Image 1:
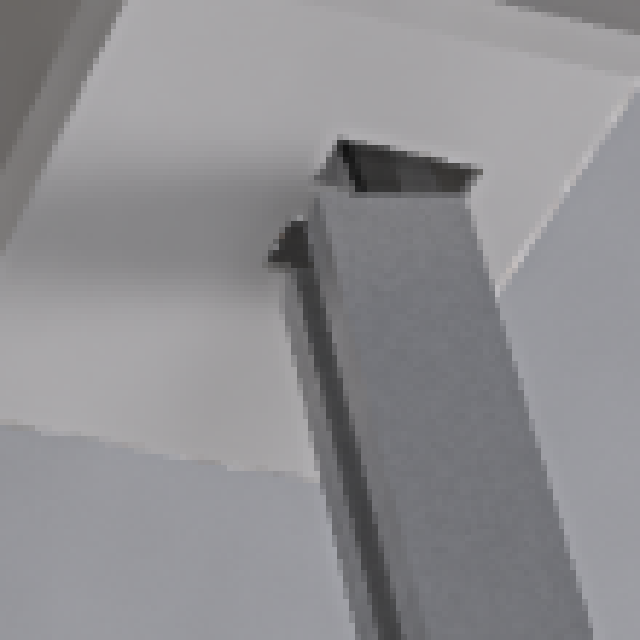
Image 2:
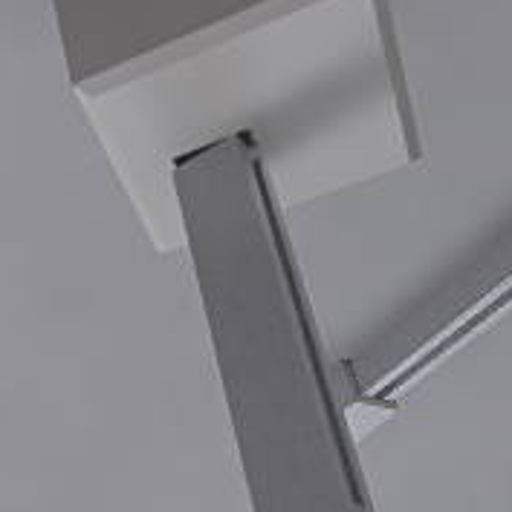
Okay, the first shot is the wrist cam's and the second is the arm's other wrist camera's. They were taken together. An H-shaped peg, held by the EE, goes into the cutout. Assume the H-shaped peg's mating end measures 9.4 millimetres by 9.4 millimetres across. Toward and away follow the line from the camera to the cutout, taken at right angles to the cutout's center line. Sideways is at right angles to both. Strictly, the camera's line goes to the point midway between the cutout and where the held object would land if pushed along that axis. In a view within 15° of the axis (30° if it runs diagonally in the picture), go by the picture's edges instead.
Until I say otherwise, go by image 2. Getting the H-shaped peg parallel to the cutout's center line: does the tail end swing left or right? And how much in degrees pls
1° right
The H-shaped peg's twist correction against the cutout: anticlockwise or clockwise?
The twist correction is clockwise.
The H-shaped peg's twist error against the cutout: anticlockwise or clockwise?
The twist error is anticlockwise.
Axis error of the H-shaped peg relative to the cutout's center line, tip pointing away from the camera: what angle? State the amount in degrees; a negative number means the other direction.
6
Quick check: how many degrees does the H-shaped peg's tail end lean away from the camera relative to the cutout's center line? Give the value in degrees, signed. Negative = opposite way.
-6
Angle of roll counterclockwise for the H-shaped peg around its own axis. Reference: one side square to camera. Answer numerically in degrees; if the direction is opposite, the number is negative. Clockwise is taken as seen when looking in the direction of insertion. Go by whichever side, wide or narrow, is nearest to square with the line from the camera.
18
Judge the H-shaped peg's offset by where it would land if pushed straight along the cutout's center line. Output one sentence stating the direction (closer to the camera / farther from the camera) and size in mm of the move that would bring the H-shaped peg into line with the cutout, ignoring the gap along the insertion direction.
Move it 1.1 mm farther from the camera.
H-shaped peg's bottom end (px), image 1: [370, 249]
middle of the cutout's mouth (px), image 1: [371, 218]
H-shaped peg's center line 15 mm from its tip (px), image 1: [414, 417]
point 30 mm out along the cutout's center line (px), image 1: [489, 533]
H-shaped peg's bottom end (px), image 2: [220, 172]
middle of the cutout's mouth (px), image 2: [220, 167]
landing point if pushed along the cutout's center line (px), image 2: [217, 162]
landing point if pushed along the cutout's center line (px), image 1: [364, 232]
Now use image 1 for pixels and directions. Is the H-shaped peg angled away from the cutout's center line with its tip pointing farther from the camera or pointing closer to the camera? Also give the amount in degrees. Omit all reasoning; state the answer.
4° closer
